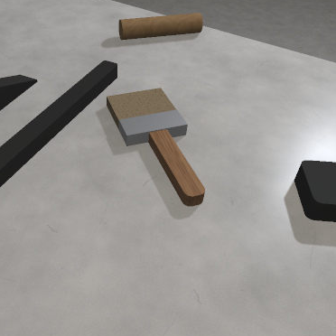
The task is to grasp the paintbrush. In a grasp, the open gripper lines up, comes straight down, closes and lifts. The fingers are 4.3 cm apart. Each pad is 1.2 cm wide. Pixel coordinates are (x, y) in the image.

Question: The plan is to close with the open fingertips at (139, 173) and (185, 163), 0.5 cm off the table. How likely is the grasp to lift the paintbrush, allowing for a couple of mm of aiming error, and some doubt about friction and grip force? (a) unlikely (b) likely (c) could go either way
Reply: c
